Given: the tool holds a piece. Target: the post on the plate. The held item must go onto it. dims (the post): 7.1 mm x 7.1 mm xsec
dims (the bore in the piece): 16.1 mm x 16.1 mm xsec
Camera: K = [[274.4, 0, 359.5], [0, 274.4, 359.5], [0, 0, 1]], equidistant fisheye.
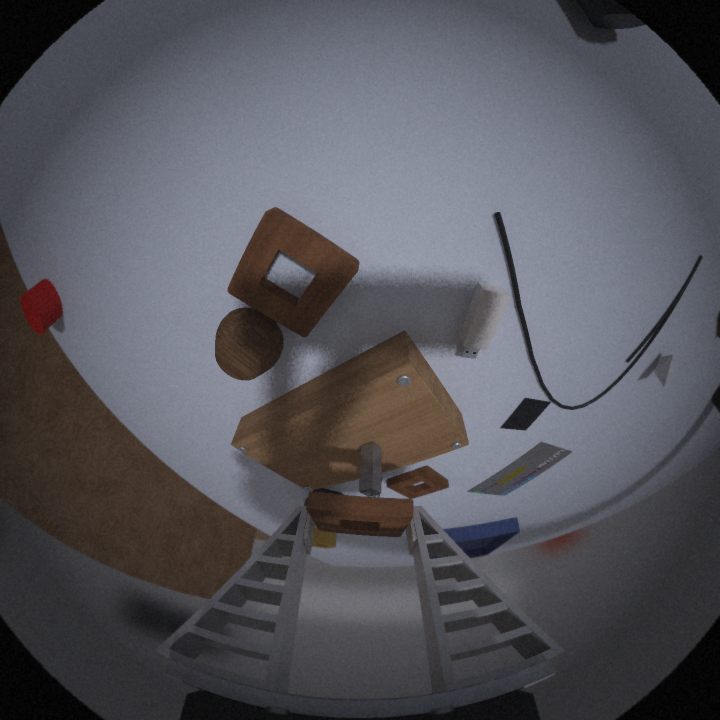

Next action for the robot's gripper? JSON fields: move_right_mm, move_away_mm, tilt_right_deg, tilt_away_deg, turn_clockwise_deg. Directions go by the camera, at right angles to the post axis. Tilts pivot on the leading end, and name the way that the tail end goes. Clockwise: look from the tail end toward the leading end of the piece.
{"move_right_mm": 3.6, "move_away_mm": 4.9, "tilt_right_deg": 2, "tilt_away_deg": -2, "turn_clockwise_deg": -36}
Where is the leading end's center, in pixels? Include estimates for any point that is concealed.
(360, 510)
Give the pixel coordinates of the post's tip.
(369, 493)
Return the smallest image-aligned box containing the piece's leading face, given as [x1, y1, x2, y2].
[308, 490, 414, 524]
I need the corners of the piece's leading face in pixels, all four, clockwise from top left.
(308, 490), (414, 498), (400, 524), (321, 517)
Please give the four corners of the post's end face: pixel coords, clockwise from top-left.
(361, 493), (371, 490), (378, 494), (368, 497)
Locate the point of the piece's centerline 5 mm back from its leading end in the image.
(359, 522)
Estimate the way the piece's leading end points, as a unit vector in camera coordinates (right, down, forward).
[0.09, -0.66, 0.74]
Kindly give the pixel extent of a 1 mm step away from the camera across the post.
0.8
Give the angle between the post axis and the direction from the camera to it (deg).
68
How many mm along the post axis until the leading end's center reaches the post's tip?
9.9 mm
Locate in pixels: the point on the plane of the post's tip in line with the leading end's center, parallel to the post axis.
(361, 489)
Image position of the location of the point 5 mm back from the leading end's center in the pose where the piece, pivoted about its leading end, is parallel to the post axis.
(360, 522)
